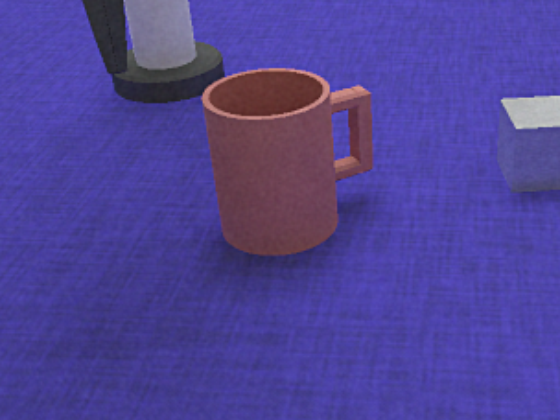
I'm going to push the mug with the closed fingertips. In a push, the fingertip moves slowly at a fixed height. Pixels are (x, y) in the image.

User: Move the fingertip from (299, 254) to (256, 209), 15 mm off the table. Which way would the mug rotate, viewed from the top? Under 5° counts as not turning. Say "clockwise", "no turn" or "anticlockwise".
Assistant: clockwise
